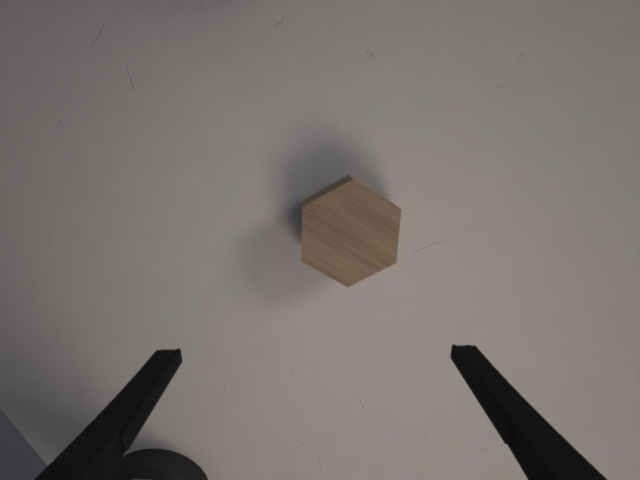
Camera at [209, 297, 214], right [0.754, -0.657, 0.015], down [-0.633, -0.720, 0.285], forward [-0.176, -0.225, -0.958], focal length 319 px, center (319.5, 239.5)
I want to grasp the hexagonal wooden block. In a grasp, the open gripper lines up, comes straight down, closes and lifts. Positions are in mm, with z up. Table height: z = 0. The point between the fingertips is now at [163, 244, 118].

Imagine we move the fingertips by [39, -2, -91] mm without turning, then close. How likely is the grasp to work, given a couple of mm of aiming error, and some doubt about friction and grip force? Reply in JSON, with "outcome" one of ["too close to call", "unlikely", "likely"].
{"outcome": "too close to call"}

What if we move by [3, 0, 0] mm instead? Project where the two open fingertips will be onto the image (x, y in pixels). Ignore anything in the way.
[186, 350] and [456, 346]

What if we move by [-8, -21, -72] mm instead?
[250, 307] and [410, 305]

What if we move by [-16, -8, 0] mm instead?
[168, 394] and [426, 390]

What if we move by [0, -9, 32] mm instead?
[158, 452] and [518, 446]

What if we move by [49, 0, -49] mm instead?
[295, 228] and [494, 226]

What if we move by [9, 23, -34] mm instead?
[187, 258] and [405, 256]
